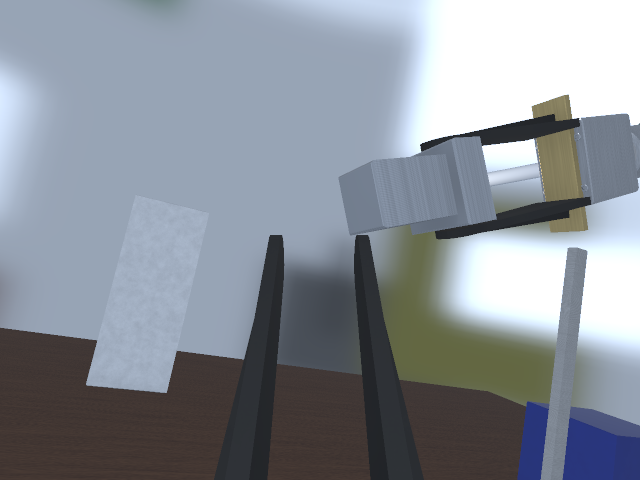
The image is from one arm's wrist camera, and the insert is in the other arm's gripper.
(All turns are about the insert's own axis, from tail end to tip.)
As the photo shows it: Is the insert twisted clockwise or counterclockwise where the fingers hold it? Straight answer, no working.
Counterclockwise
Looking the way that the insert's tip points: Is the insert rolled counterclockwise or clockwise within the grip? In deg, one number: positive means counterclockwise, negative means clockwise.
-5
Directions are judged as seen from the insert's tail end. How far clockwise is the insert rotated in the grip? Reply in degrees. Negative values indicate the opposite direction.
5
